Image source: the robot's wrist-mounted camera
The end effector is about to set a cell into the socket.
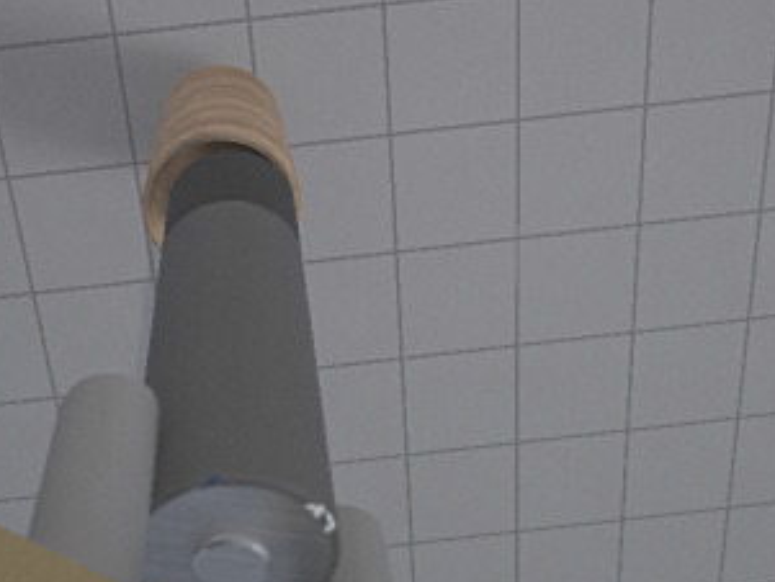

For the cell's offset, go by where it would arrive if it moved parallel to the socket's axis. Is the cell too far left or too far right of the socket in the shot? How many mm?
Right, 1.6 mm
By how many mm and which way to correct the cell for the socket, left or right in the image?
1.6 mm left
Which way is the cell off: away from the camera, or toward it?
toward
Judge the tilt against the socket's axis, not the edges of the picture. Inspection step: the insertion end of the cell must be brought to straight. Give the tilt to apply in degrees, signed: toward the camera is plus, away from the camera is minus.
-9°
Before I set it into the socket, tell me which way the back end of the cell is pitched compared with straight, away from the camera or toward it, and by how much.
Away from the camera by 9°
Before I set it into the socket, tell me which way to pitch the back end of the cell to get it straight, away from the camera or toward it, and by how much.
Toward the camera by 9°
